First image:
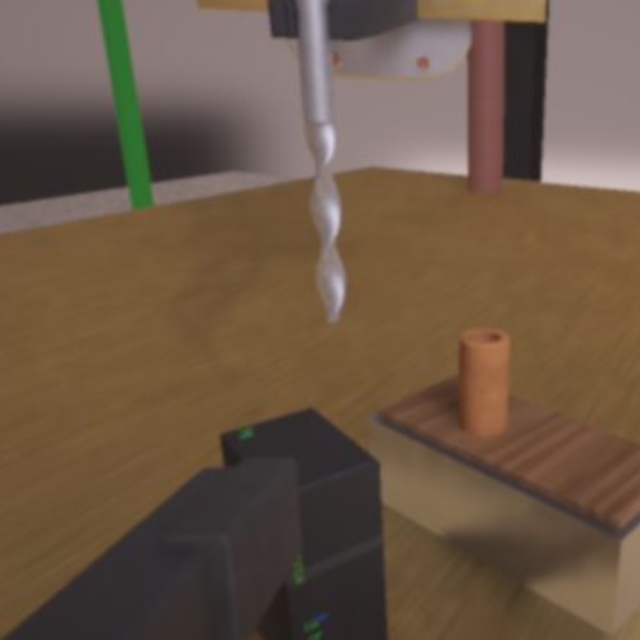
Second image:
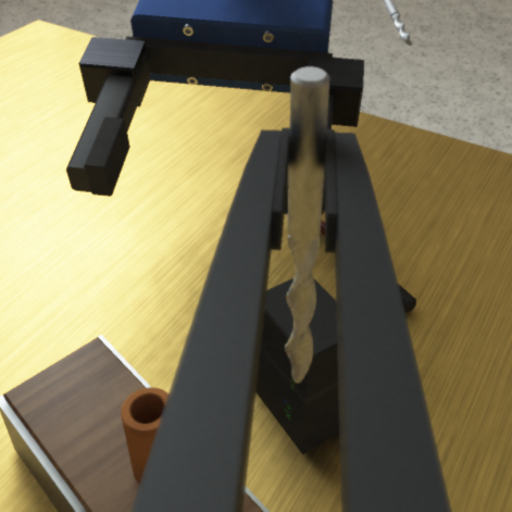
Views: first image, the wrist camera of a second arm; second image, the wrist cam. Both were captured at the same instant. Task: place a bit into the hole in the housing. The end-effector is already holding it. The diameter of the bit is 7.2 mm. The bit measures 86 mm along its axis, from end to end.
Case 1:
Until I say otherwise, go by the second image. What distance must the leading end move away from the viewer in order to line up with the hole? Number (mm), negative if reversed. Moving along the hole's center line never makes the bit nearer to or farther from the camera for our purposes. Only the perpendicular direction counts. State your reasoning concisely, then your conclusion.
The second image: leading end at [298, 371], hole at [147, 408]
The first image: leading end at [333, 318], hole at [484, 336]
Let g be the gap along the axis, d the offset away from the second image's camera, and s the offset to the right in the second image
s ≈ 39.6 mm
In the second image it looks 0.1 mm out along the axis: 0.59 g + 0.79 d - 0.14 s = 0.1
In the first image it looks 4.0 mm out along the axis: 0.93 g - 0.35 d - 0.07 s = 4.0
Solving: g = 7.8 mm, d = 1.3 mm
=> -1.3

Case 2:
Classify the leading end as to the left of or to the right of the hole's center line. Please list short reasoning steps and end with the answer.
Leading end at [298, 371], hole at [147, 408]
Gap along the axis ≈ 7.9 mm
Pushed straight in, it lands at [297, 390]
Its miss has a component of 150.7 px to the right
Scale that way ≈ 3.81 px/mm
Offset = 150.7 / 3.81 = 39.6 mm
=> right
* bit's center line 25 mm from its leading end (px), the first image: [326, 220]
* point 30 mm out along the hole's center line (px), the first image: [486, 227]
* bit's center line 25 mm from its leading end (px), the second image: [300, 304]
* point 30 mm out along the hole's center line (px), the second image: [133, 330]
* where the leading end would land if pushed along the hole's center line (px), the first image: [335, 347]

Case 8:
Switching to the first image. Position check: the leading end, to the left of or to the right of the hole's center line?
left
